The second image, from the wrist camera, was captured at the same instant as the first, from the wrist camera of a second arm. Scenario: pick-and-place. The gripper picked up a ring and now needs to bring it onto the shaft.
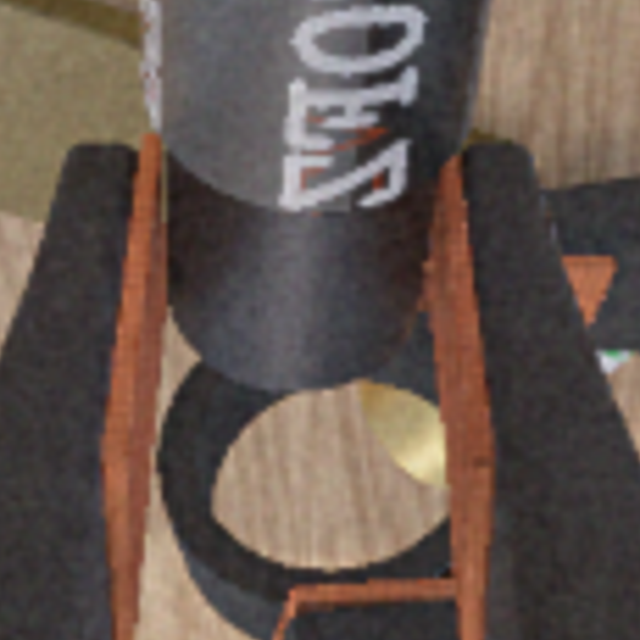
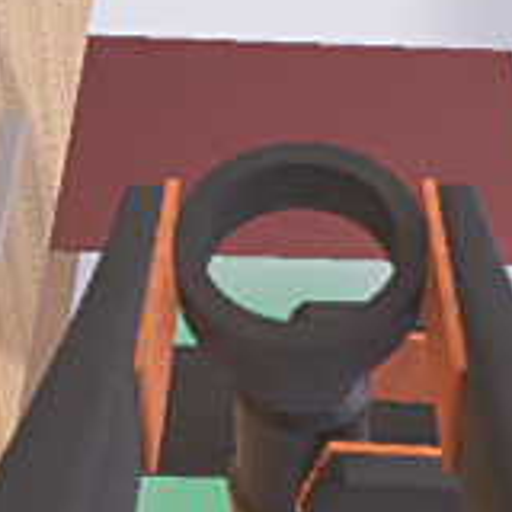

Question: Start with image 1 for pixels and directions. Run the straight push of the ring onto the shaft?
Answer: Not yet. Tilt the ring's tail end 10° to the left and 3° toward the viewer, pivoting on its leading end. Move the ring 5.0 mm to the left and 1.7 mm toward the viewer. Then push it straight on.
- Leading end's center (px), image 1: [334, 441]
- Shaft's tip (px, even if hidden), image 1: [292, 299]
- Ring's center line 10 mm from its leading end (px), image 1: [345, 494]
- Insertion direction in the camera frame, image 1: [0.05, -0.69, -0.73]
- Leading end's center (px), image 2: [300, 283]
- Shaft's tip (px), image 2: [302, 369]
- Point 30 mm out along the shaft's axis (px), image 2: [302, 225]
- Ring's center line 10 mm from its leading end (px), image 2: [300, 239]
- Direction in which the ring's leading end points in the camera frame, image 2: [0.01, 0.66, 0.75]
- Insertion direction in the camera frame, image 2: [0.01, 0.78, 0.62]
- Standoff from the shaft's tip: 23.8 mm
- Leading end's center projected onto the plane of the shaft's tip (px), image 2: [300, 395]
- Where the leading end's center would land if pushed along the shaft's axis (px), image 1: [351, 290]
